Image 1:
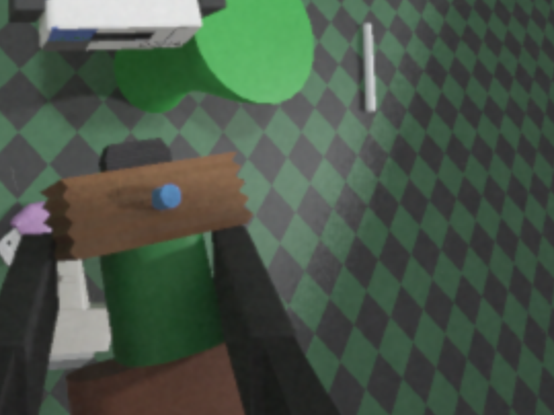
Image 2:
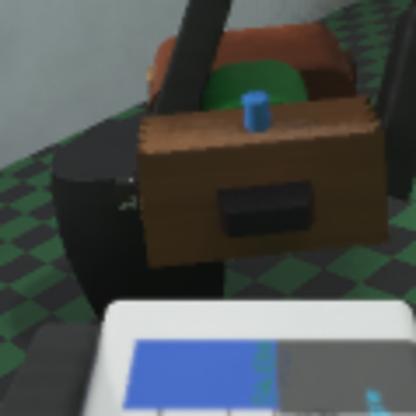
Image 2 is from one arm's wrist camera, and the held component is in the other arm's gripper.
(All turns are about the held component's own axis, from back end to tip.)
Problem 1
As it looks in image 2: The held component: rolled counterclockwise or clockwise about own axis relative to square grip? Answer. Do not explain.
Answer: Counterclockwise
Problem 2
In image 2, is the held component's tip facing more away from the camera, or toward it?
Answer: Toward
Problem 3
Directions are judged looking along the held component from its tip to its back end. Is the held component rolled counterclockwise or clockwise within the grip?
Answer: Counterclockwise
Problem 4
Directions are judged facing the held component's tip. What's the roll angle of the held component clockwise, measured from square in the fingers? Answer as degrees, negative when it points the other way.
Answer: -20
